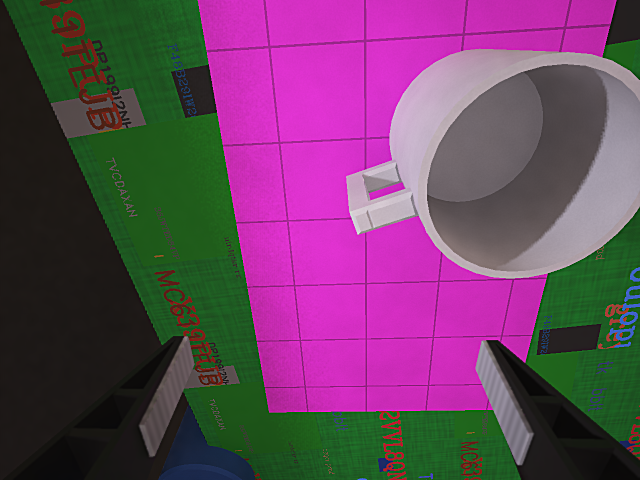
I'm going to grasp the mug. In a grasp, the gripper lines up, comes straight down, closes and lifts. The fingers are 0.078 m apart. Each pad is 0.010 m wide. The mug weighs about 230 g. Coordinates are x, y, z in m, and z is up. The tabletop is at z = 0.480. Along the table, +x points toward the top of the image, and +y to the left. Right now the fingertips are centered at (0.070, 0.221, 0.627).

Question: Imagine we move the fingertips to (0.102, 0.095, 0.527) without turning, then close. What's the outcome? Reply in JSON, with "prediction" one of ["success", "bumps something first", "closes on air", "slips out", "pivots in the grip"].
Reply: {"prediction": "success"}

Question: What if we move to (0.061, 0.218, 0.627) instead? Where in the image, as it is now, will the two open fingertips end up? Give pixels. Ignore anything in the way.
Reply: (205, 374) and (481, 378)

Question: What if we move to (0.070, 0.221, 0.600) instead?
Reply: (218, 293) and (450, 295)
